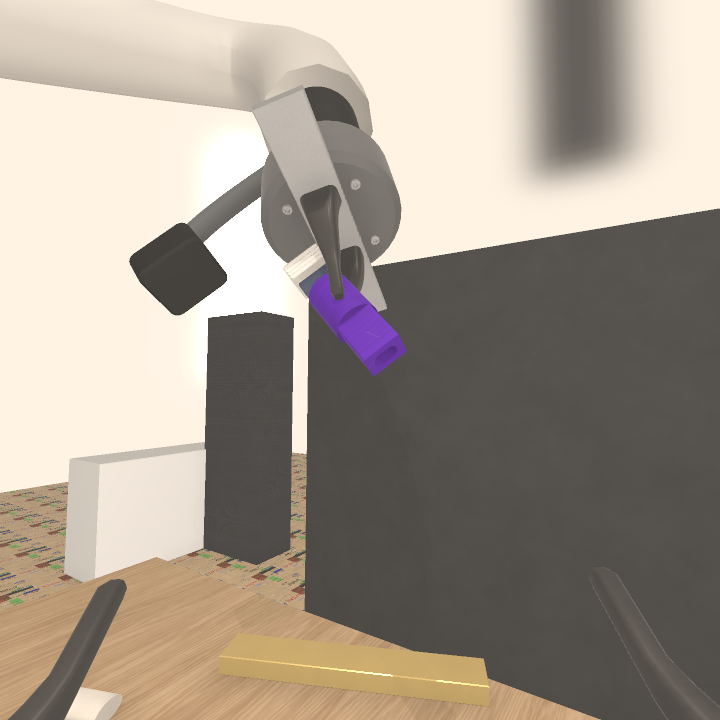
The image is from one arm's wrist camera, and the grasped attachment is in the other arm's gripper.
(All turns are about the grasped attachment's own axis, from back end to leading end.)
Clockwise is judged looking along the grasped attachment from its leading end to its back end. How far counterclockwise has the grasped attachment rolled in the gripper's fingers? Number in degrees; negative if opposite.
5
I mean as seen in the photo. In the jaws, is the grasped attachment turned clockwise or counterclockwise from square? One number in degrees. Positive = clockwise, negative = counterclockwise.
-5
